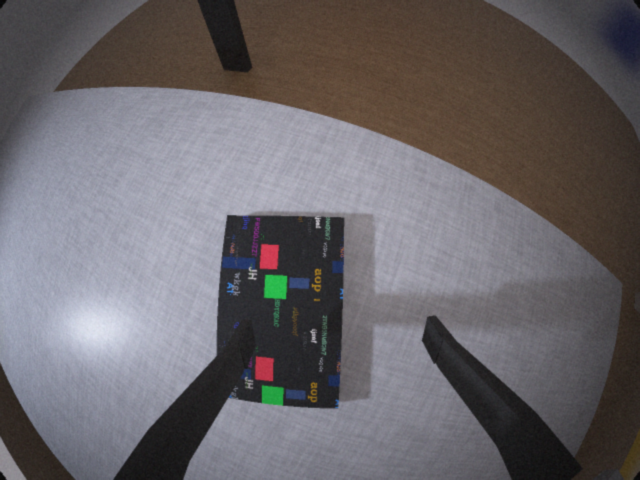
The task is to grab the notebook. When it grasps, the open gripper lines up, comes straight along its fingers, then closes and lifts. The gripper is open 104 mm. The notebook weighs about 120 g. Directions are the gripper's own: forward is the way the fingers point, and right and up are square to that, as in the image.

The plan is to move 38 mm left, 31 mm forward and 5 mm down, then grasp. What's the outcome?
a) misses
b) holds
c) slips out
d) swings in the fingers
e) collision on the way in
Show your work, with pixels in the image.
Open fingertips: (216, 309) and (357, 312)
Their height above the table: 8 mm
Way in: clear.
The fingers overlap it by 10 mm from their tips.
Width at the pads: 90 mm
Once gripped, the pads press on it head-on.
Weight: about 120 g
Center of mass: (278, 311)
The pads can hold that.
Answer: b
